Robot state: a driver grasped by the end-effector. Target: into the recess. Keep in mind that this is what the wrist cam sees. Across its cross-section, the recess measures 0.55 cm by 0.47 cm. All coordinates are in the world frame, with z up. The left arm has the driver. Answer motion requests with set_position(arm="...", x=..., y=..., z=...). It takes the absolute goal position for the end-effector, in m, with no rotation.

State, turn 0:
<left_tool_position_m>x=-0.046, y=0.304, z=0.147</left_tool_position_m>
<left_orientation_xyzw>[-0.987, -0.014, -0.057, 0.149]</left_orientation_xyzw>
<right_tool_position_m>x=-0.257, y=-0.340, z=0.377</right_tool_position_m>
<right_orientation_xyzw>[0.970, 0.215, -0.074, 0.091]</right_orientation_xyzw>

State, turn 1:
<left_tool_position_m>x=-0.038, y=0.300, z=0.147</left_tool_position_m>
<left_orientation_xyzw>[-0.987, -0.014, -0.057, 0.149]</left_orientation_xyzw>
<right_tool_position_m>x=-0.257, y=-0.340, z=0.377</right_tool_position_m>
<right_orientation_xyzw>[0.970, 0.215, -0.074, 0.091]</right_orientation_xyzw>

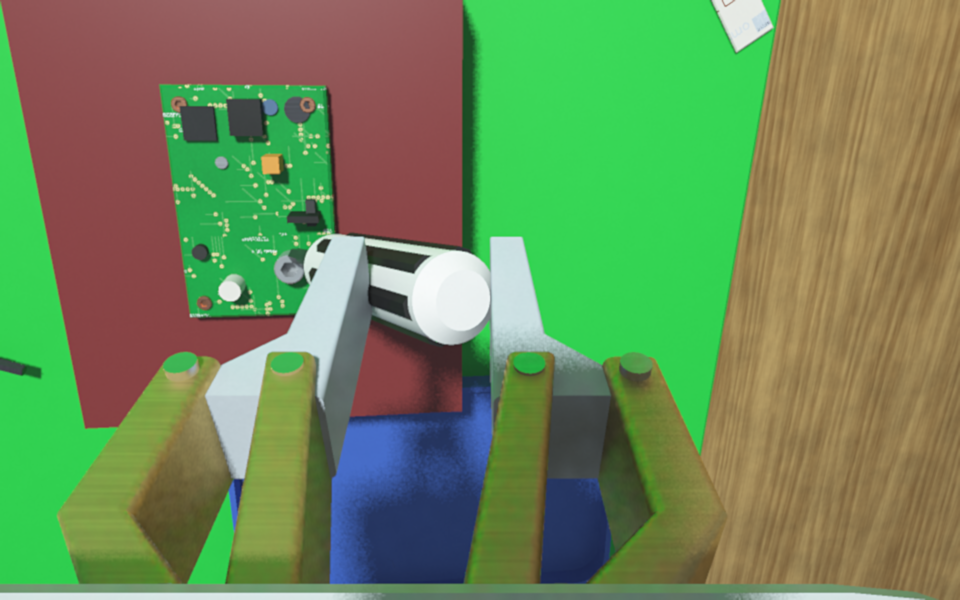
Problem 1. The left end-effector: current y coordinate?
0.300 m
